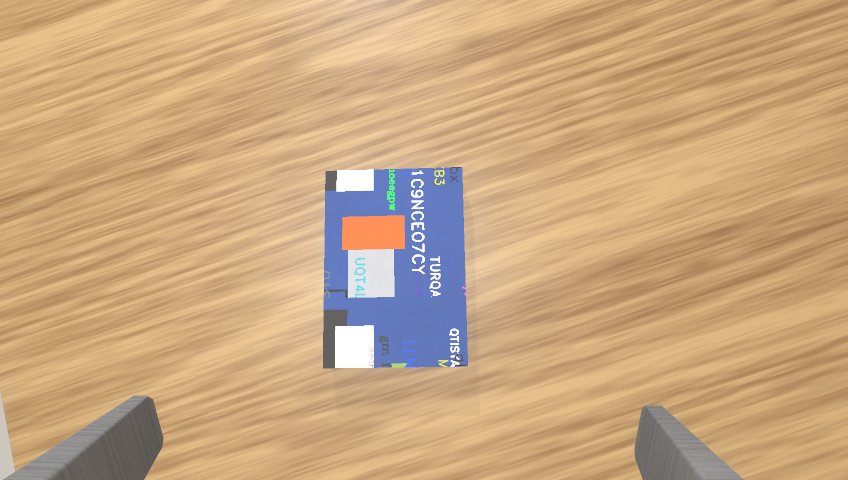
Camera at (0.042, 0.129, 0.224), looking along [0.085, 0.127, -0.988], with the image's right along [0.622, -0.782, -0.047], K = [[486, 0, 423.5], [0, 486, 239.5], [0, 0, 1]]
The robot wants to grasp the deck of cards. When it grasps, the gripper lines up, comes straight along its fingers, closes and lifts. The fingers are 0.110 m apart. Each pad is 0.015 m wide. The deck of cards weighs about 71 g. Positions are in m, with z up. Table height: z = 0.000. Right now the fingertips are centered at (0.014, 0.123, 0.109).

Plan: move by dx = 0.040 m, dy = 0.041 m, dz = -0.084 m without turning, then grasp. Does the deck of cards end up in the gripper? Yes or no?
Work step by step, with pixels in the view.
Open fingertips: (269, 235) and (532, 236)
Their height above the table: 0.025 m
Way in: clear.
Between the pads: nothing. They close 0.005 m short of it.
Answer: No

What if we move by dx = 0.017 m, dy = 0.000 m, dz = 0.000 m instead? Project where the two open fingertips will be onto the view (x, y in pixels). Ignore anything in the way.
(206, 361) and (681, 368)

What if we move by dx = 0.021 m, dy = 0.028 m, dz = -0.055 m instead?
(232, 285) and (543, 288)

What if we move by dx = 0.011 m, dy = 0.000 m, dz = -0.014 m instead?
(217, 373) and (642, 380)
